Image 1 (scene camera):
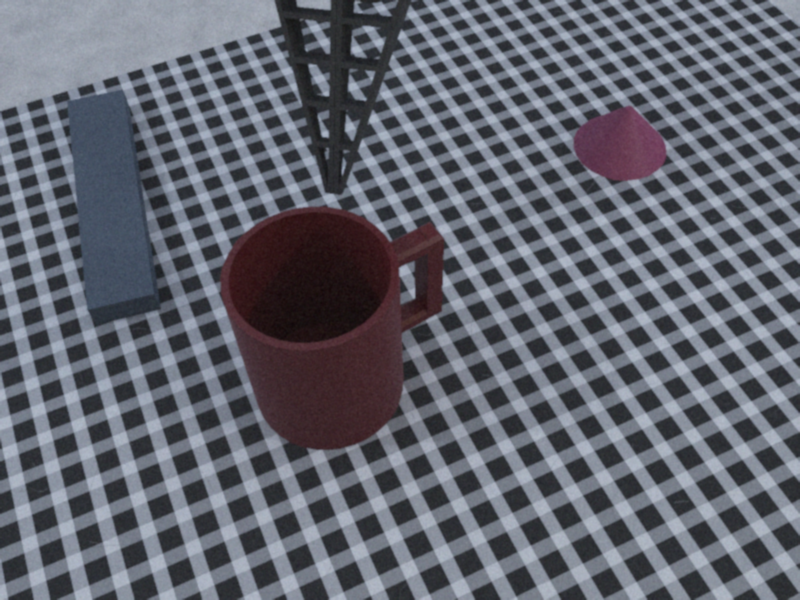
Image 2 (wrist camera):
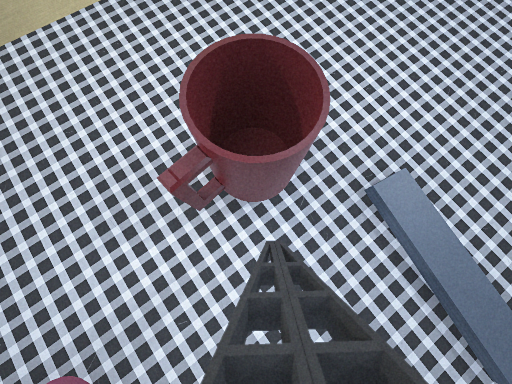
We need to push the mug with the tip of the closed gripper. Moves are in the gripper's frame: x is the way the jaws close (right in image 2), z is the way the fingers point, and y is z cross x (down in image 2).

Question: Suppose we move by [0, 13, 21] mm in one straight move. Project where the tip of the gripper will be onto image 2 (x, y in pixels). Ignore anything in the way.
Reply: [270, 243]

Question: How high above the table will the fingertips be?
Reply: 38 mm

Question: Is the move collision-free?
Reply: Yes.

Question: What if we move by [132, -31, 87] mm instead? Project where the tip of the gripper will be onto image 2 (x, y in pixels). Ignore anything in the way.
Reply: [401, 165]

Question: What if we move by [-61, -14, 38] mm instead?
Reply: [184, 201]
